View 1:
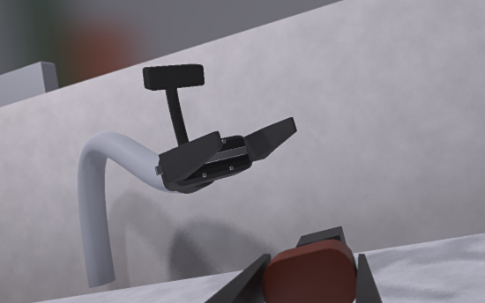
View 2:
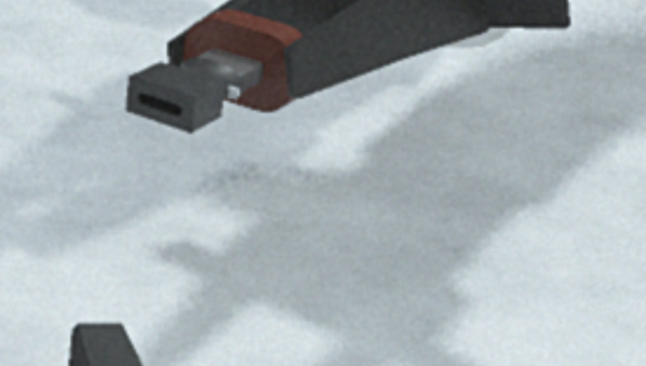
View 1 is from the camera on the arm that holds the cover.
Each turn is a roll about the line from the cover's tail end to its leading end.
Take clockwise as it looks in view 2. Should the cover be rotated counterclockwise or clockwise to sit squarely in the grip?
counterclockwise
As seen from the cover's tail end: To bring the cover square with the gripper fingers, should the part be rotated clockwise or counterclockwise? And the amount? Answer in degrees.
14° clockwise
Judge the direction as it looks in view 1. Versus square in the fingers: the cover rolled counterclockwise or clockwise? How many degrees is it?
14° counterclockwise
